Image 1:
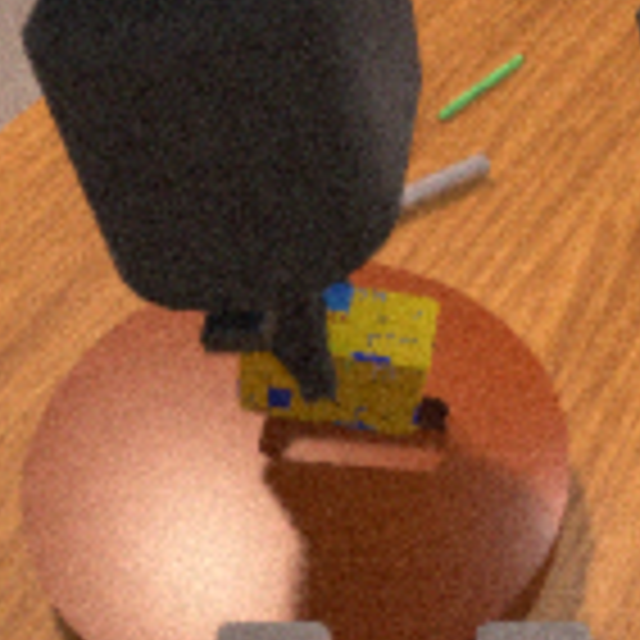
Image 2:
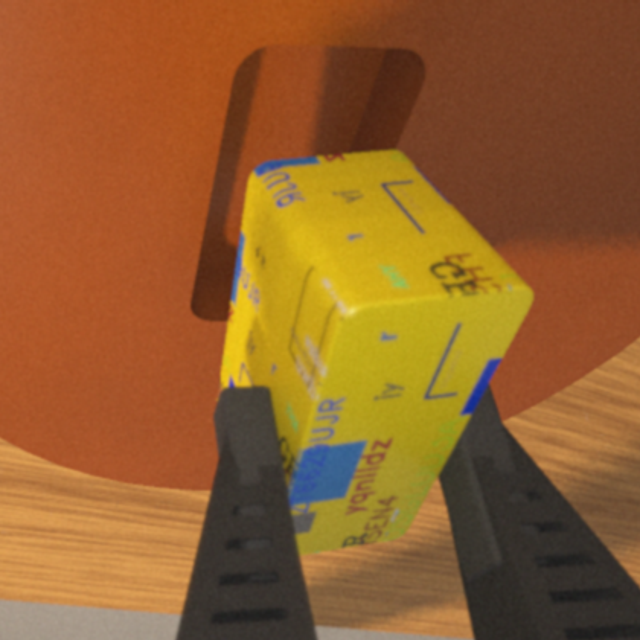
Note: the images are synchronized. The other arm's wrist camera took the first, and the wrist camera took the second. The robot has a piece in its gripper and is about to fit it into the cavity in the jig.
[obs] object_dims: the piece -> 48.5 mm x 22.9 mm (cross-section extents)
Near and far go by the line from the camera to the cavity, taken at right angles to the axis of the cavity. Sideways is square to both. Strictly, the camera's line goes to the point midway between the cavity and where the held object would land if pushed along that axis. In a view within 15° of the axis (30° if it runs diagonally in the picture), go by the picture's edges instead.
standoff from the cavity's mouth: 15.3 mm
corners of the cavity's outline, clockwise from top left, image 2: (239, 43), (438, 49), (321, 320), (186, 321)
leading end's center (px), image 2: (297, 302)
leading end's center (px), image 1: (330, 389)
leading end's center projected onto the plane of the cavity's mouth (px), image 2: (280, 237)
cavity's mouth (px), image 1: (353, 426)
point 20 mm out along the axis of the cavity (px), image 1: (349, 379)
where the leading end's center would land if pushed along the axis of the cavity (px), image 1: (335, 424)

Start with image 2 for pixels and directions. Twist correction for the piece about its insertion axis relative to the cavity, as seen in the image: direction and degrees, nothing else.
clockwise 2°

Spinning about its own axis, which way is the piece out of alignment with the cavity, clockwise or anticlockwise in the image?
It's out anticlockwise.
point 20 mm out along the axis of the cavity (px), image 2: (314, 299)
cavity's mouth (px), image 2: (289, 210)

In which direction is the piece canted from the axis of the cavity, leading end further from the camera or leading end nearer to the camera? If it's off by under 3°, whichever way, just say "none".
further

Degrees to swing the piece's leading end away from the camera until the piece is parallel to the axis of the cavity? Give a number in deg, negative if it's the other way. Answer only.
-6

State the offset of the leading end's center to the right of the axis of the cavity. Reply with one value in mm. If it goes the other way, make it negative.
-2.5
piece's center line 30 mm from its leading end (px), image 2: (375, 439)

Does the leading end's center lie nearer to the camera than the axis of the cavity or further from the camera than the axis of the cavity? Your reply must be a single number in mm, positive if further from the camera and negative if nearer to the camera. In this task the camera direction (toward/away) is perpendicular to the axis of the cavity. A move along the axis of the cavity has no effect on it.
4.9

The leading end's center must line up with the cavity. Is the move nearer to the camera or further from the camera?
nearer
